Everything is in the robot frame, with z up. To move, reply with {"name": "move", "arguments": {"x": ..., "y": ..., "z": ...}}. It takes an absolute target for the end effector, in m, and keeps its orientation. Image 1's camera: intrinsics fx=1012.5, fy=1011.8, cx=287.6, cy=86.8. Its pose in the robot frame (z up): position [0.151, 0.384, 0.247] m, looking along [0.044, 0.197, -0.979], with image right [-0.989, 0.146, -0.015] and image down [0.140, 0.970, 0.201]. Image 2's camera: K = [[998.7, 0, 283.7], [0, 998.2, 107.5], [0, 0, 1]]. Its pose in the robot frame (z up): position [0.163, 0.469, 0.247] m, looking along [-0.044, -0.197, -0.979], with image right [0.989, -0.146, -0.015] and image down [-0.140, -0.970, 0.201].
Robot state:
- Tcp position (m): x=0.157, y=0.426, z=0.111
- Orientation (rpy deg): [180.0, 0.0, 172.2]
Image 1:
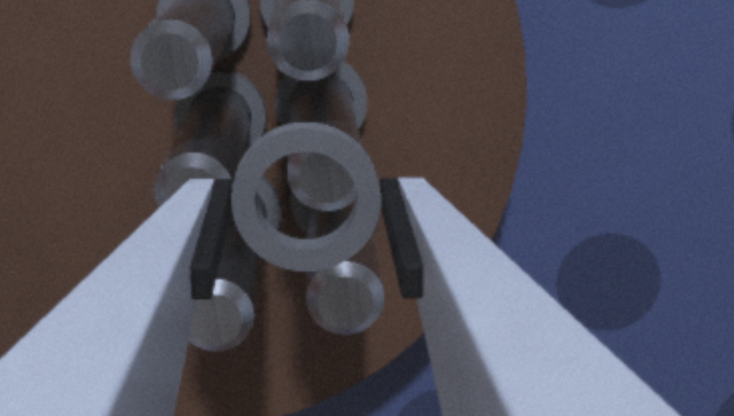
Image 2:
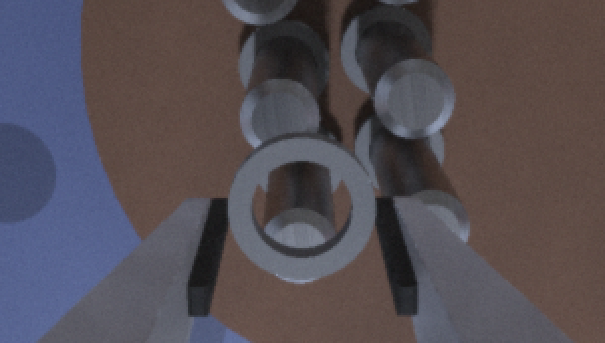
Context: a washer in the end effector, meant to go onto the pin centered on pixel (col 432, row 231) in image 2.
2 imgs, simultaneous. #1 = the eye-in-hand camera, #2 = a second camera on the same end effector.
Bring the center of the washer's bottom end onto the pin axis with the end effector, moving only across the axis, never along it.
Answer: {"name": "move", "arguments": {"x": 0.177, "y": 0.409, "z": 0.111}}
